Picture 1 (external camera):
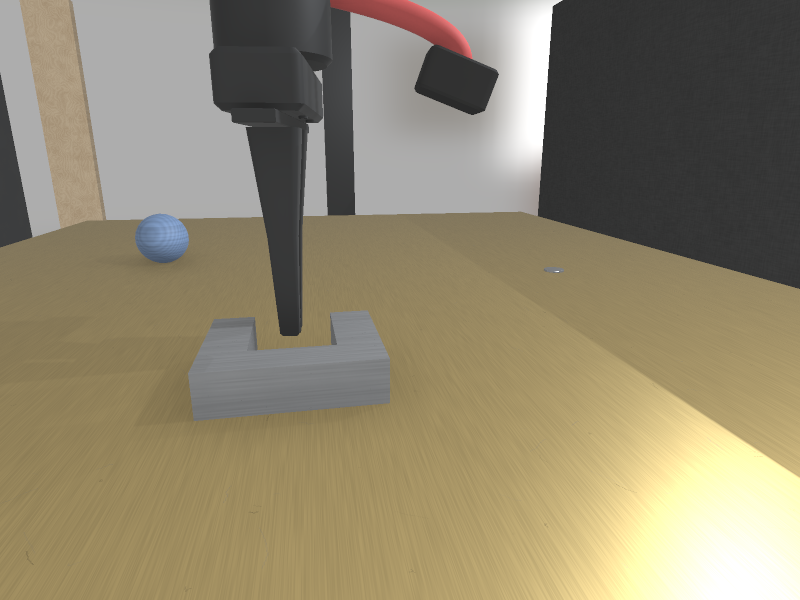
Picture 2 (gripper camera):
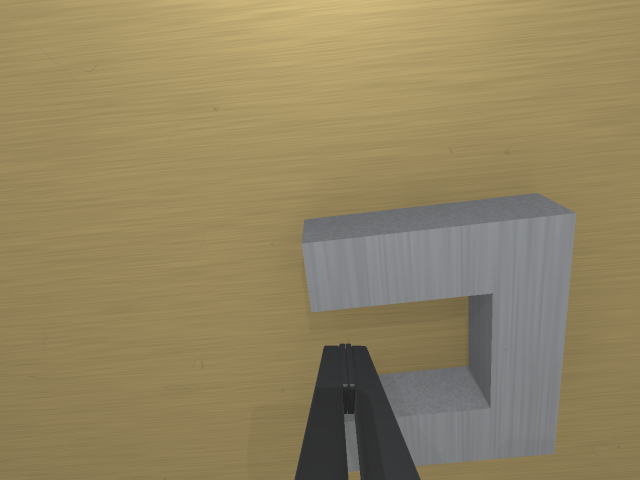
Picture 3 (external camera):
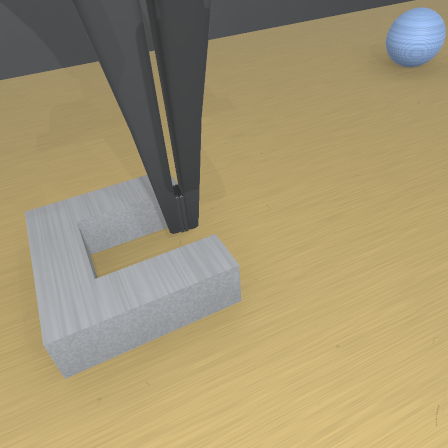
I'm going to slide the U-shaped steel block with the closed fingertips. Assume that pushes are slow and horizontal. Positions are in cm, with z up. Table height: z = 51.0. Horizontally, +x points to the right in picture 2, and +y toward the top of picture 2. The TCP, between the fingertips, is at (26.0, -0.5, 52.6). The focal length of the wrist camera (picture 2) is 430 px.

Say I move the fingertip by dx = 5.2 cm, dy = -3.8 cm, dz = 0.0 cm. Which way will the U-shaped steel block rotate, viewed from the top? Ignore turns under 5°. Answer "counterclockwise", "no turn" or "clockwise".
counterclockwise

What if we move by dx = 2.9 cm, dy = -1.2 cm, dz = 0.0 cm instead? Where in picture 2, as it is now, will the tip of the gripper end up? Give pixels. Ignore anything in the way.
(420, 384)
